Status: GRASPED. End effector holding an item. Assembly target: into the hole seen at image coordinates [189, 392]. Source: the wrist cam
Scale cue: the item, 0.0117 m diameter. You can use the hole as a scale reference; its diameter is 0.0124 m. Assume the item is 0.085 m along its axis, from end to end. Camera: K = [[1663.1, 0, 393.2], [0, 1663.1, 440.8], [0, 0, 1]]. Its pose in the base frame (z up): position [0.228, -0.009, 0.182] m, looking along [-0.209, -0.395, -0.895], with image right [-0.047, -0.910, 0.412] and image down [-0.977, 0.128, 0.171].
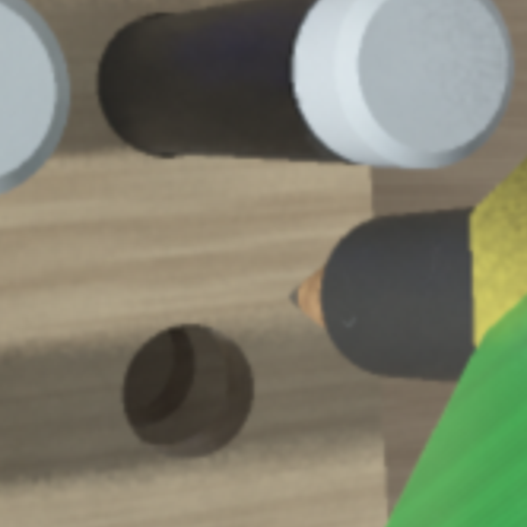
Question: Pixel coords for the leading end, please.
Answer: (296, 296)
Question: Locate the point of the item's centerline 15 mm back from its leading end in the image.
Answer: (378, 296)
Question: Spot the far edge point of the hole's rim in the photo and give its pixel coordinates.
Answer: (249, 413)
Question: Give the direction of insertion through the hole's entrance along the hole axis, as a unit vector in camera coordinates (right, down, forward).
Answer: [-0.41, -0.17, 0.89]
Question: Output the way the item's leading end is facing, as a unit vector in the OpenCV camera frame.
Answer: [-0.46, -0.08, 0.89]
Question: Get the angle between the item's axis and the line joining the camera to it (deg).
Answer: 23.9
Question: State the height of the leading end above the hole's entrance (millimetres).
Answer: 16.1
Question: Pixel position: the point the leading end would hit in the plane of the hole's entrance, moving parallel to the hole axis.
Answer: (231, 280)
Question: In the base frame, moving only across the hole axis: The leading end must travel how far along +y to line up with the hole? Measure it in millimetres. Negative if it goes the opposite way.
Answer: 4.7
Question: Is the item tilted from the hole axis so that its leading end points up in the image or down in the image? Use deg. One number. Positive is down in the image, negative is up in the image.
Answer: 6.0
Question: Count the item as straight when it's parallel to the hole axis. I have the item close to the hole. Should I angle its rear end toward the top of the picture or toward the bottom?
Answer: Bottom
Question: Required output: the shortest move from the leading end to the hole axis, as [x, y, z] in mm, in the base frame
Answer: [-9.7, 4.7, 0.0]
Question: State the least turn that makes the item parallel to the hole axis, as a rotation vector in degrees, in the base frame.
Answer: [-3, -5, 0]
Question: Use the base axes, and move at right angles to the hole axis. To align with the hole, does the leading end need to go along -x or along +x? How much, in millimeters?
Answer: 9.7 mm -x
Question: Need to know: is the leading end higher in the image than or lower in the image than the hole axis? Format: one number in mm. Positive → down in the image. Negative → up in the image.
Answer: -10.8
